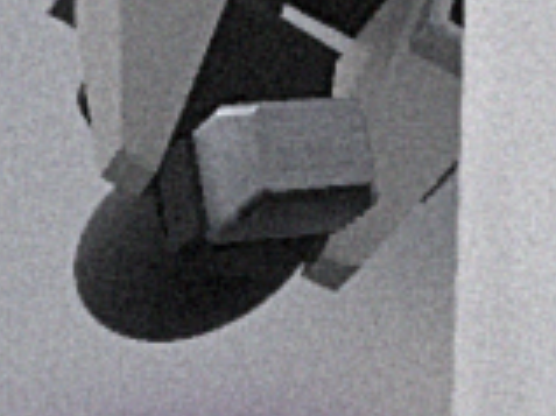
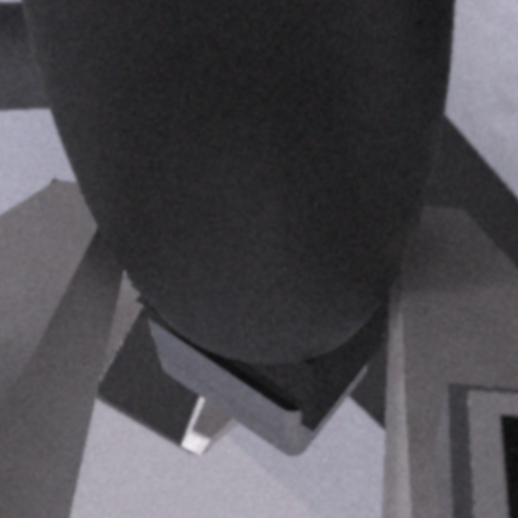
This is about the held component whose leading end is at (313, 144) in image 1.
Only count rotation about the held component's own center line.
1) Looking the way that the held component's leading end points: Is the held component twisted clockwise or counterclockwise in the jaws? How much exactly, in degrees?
Clockwise, 32°

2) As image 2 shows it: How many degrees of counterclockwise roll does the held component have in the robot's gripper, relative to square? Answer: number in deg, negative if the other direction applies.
-32

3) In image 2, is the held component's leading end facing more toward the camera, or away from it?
Away
